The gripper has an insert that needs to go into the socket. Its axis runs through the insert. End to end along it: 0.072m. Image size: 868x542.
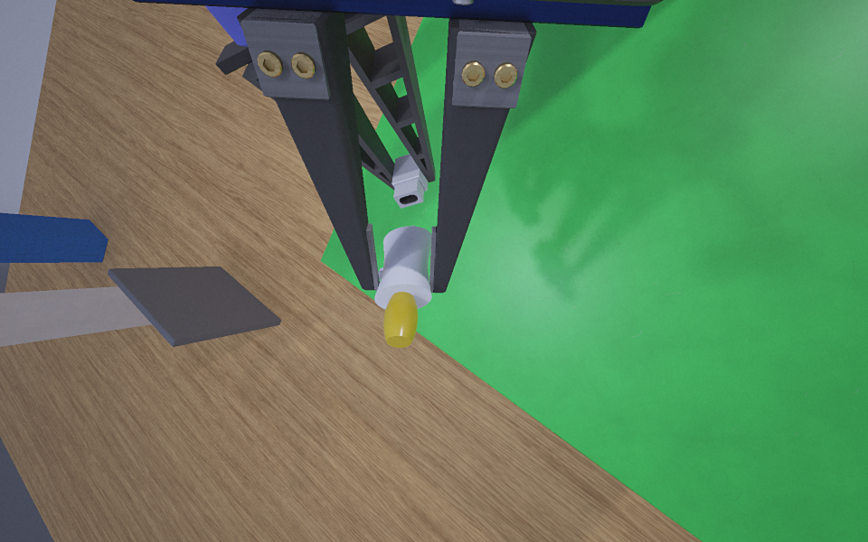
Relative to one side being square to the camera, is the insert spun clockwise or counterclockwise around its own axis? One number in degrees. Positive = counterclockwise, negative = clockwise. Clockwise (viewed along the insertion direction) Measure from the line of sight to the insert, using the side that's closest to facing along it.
27

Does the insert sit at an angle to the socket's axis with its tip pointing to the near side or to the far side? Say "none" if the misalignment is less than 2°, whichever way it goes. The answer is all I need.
far side

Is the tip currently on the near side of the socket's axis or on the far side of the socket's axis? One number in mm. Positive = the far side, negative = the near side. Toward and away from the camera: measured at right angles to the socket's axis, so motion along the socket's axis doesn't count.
1.3

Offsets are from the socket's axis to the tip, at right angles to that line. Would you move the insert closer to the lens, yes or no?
Yes

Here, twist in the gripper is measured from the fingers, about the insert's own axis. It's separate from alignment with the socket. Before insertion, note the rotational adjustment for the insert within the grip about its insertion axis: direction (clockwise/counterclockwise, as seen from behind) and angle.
Clockwise, 22°

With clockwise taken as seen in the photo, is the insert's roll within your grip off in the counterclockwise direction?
Yes

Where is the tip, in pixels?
(409, 229)

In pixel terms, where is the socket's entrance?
(408, 199)

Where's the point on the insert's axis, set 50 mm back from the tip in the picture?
(402, 301)

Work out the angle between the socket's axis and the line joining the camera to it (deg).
43°

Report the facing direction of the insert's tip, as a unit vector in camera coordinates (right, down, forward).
[0.02, -0.76, 0.65]

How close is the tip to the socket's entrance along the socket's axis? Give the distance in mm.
22.8 mm

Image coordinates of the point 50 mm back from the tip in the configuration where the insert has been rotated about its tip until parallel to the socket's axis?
(402, 305)

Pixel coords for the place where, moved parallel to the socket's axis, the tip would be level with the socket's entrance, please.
(411, 201)
